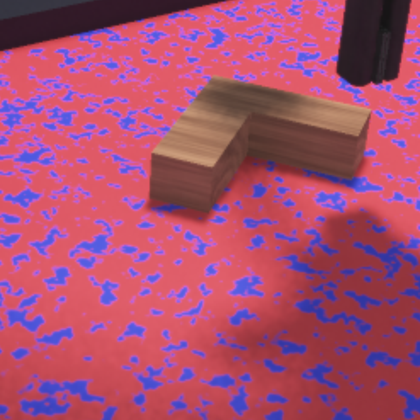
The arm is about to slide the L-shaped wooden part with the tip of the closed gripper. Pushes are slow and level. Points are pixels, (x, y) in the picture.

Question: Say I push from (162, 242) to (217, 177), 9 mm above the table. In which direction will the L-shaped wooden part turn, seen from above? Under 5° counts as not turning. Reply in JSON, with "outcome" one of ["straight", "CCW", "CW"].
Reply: {"outcome": "straight"}
